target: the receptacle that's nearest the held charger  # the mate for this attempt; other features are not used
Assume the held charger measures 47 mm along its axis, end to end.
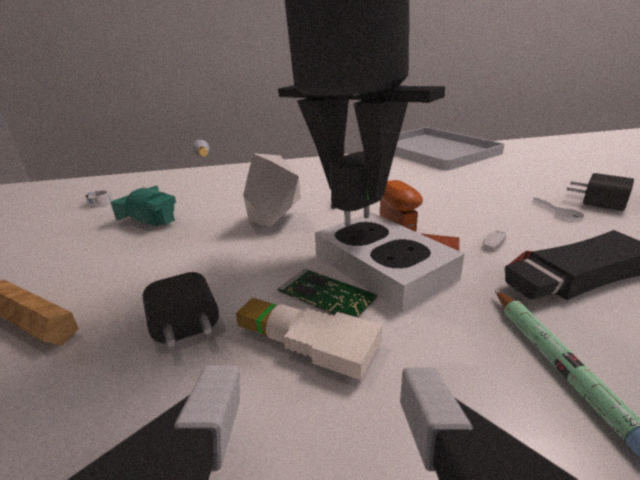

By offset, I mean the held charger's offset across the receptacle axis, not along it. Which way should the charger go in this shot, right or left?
It should go right.

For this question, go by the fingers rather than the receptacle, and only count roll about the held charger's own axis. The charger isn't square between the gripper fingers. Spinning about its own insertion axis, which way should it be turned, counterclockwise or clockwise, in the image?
counterclockwise

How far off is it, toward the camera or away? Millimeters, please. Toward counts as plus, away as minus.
-3 mm

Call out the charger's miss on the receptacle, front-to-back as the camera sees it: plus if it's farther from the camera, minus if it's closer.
+3 mm
